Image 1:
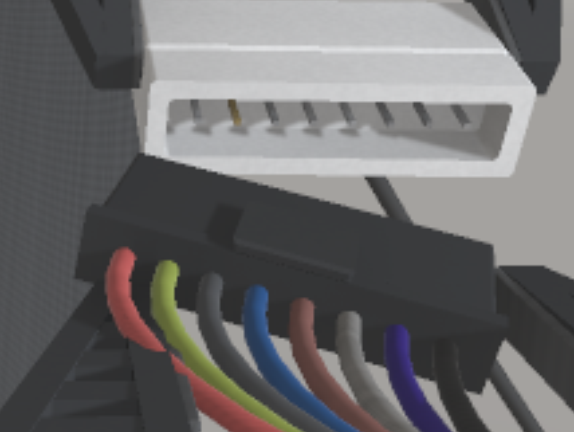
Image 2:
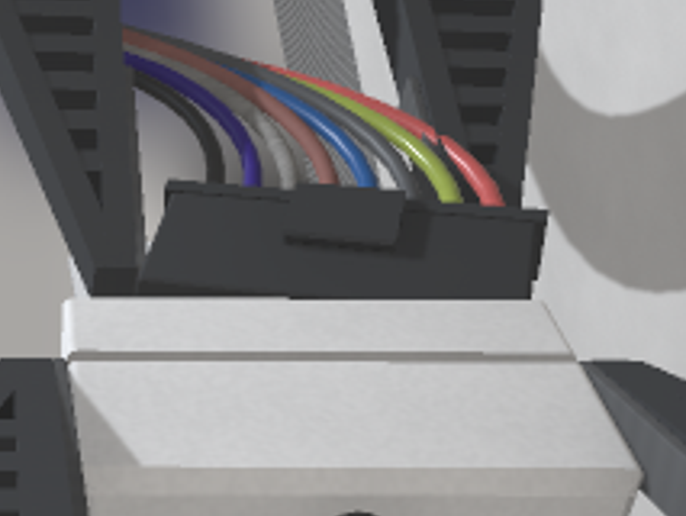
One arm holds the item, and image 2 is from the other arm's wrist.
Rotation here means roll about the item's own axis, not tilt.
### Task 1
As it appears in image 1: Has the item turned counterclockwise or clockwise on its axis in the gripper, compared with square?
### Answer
Clockwise

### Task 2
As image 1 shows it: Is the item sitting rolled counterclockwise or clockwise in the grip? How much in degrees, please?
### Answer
Clockwise, 9 degrees
